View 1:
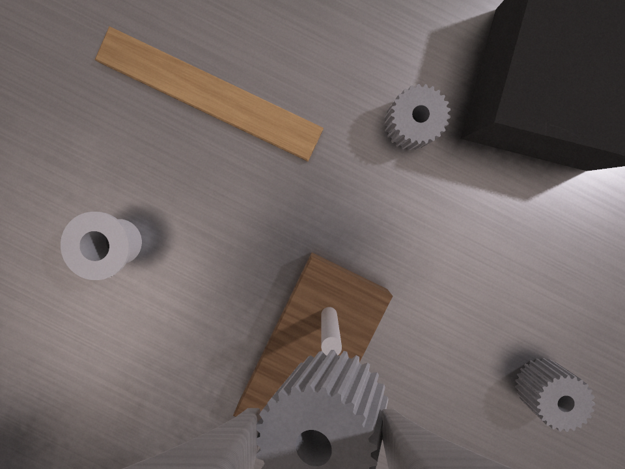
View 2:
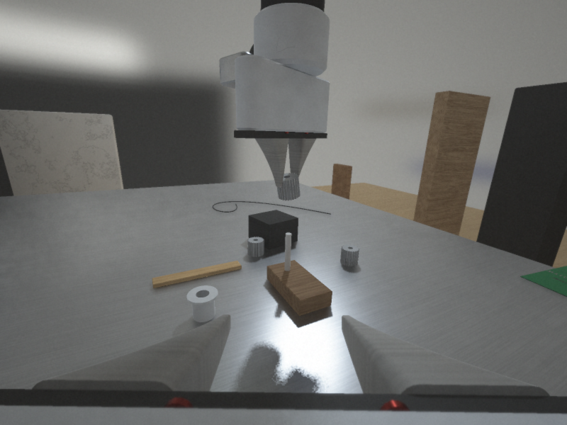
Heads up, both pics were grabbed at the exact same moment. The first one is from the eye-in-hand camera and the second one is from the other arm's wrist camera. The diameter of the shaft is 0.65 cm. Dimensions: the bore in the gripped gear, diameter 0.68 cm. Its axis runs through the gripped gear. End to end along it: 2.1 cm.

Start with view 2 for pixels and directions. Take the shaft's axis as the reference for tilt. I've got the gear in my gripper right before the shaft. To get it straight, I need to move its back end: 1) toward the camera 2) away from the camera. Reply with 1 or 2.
2
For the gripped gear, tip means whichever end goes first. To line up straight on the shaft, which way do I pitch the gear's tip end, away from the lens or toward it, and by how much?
Toward the lens, 11°
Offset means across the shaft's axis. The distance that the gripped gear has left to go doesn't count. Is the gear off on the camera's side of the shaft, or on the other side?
the other side
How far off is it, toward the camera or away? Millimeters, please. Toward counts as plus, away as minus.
-0.6 mm
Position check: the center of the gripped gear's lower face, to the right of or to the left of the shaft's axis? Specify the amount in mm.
0.5 mm left
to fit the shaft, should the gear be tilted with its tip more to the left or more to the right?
left
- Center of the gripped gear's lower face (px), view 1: (336, 400)
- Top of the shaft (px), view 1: (331, 347)
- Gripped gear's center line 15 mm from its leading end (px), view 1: (321, 432)
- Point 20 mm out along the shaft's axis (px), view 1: (333, 369)
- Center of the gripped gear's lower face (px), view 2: (289, 195)
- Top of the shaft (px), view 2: (288, 233)
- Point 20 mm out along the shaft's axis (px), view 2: (289, 216)
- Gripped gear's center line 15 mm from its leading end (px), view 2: (287, 182)
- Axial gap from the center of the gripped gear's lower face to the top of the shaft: 41.9 mm
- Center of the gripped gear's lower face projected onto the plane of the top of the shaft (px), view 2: (288, 233)
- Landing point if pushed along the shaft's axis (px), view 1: (332, 344)
